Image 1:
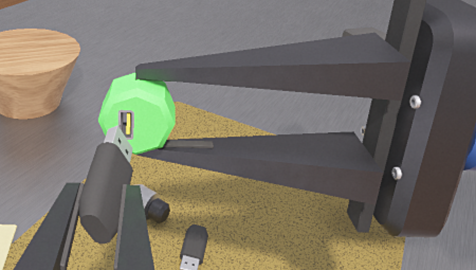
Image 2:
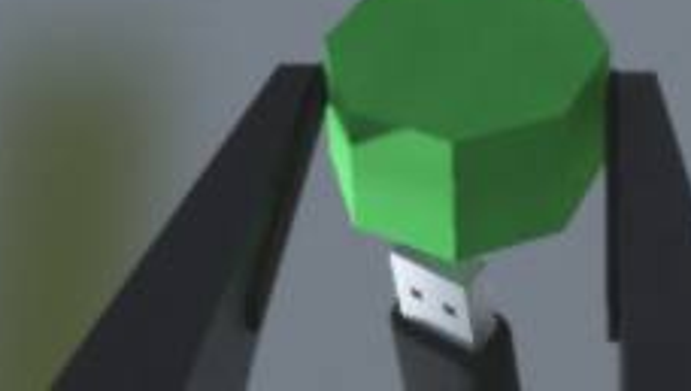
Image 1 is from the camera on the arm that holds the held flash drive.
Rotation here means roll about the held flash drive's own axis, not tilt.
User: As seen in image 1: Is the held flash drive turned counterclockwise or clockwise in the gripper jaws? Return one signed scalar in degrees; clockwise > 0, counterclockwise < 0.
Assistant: -31
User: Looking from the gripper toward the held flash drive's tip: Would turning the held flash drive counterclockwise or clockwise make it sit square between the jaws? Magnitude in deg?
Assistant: Clockwise, 31 deg
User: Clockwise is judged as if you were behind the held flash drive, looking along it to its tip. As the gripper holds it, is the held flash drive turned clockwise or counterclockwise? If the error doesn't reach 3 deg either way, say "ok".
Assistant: Counterclockwise
